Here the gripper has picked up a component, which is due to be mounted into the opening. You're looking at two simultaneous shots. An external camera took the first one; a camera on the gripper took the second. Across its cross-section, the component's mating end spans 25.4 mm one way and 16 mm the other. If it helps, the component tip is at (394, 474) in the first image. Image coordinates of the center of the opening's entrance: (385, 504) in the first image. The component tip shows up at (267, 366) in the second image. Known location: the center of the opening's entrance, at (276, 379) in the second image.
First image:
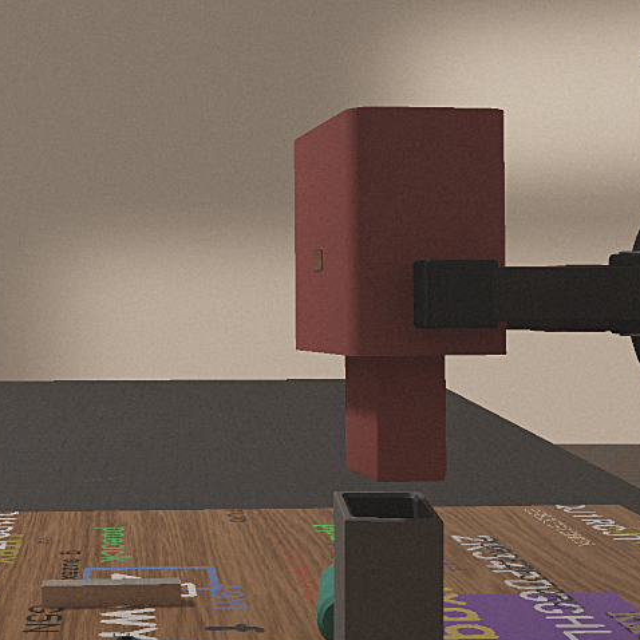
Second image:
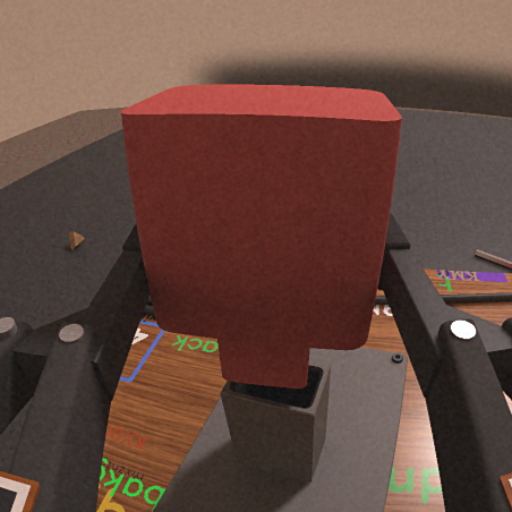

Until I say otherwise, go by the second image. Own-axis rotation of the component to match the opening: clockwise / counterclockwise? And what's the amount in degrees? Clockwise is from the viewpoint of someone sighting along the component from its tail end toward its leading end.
clockwise, 12 degrees
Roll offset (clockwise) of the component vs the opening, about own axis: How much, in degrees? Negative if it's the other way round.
-12
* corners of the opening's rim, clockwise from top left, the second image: (249, 354), (321, 369), (308, 407), (230, 388)
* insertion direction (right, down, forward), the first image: [0.01, 1.00, 0.04]
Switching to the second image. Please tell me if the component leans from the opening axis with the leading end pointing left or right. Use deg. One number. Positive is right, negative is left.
-3
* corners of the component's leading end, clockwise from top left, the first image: (346, 468), (408, 467), (445, 480), (378, 482)
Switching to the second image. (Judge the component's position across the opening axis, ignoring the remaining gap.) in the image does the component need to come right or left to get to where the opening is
right
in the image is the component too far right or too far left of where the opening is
too far left
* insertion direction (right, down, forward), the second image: [0.04, 0.90, 0.44]
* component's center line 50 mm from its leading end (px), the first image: (392, 258)
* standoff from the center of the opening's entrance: 7.6 mm
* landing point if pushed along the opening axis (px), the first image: (394, 506)
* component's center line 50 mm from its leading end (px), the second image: (265, 225)
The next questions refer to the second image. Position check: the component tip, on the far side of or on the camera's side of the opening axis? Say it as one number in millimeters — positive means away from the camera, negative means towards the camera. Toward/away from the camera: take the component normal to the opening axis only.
-0.8
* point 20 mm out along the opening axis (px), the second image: (273, 335)
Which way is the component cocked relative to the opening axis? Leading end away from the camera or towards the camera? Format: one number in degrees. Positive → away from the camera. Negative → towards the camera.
+1
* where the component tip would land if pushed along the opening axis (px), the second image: (268, 382)
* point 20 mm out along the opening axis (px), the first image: (385, 419)
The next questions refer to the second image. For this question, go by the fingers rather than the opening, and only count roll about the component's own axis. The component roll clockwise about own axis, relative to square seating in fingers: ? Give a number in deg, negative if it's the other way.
+9
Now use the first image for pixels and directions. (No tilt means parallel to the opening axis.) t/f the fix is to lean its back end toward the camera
true
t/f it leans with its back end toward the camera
false
